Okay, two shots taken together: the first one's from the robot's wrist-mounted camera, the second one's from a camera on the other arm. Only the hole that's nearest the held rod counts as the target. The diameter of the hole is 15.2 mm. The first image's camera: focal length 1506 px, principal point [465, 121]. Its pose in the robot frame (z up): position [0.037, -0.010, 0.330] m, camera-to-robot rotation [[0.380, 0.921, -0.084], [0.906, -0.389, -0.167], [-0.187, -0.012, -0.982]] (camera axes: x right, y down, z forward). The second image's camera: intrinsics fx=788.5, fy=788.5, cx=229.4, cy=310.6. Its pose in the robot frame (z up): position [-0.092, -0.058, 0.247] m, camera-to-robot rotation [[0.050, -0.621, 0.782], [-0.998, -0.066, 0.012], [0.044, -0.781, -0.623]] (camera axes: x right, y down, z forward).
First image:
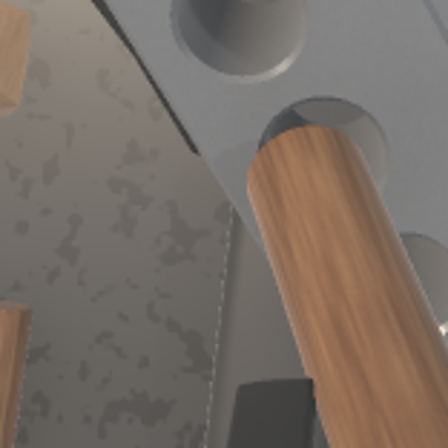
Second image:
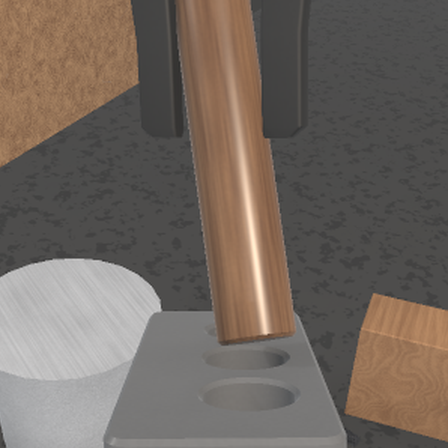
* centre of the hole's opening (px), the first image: [324, 159]
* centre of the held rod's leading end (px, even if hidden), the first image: [305, 173]
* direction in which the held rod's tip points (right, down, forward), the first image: [-0.30, -0.53, 0.79]
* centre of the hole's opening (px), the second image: [245, 356]
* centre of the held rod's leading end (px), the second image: [257, 340]
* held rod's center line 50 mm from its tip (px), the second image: [221, 80]
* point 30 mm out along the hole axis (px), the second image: [245, 195]
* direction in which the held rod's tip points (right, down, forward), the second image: [0.13, 0.99, -0.08]
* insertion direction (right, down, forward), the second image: [0.01, 0.97, 0.23]
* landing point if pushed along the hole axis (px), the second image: [257, 357]
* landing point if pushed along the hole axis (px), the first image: [306, 163]
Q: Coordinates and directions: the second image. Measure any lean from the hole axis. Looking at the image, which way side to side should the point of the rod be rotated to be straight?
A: Left
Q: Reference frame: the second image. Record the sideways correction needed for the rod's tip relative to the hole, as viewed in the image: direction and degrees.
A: Left, 8°
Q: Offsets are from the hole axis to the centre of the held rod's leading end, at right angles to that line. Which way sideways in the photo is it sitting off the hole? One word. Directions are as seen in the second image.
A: right
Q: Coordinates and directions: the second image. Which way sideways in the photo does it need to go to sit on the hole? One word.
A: left
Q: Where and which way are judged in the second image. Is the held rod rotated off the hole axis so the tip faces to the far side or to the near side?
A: near side
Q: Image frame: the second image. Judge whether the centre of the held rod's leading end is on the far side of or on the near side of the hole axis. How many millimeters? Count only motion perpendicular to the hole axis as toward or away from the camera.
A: near side, 0.5 mm
